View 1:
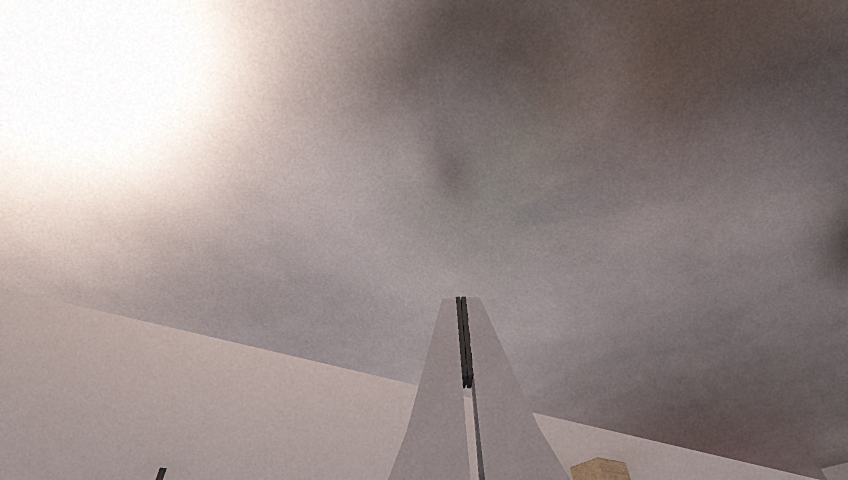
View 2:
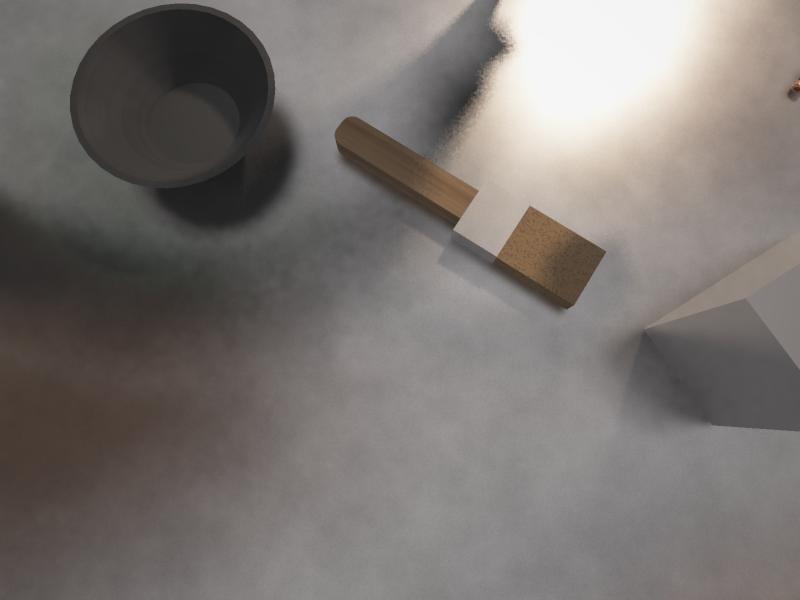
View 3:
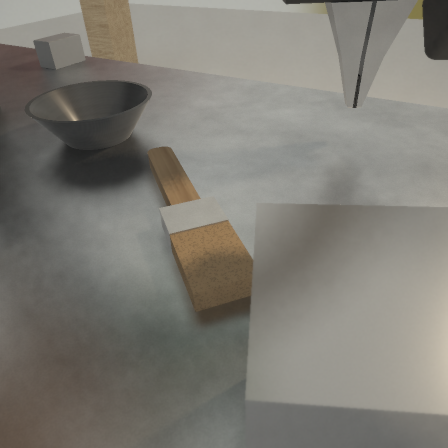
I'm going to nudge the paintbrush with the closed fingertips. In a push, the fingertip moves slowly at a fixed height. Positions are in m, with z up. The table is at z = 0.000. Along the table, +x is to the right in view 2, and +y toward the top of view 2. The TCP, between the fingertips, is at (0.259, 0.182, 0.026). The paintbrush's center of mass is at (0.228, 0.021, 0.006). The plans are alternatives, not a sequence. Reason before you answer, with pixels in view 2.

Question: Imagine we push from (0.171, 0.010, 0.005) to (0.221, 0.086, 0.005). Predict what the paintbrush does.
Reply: Center of mass: (473, 211)
Path: (364, 232) to (457, 101)
Looking along the push, its line passes 0.042 m left of the center of mass.
Pushing on the left turns it clockwise.
Answer: It slides, and turns clockwise by about 40° (seen from above).

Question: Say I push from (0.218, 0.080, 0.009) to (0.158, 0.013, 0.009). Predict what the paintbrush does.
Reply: Center of mass: (473, 211)
Path: (453, 105) to (340, 223)
Looking along the push, its line passes 0.047 m right of the center of mass.
Pushing on the right turns it counterclockwise.
Answer: It slides, and turns counterclockwise by about 35° (seen from above).

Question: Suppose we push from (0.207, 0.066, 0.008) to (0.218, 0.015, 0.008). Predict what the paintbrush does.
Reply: Center of mass: (473, 211)
Path: (432, 131) to (456, 220)
Looking along the push, its line passes 0.010 m right of the center of mass.
Pushing on the right turns it counterclockwise.
Answer: It slides, and turns counterclockwise by about 20° (seen from above).

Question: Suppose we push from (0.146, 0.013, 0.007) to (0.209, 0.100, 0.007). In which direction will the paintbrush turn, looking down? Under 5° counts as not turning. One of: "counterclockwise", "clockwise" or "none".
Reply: Center of mass: (473, 211)
Path: (316, 224) to (436, 76)
Looking along the push, its line passes 0.062 m left of the center of mass.
Pushing on the left turns it clockwise.
Answer: clockwise
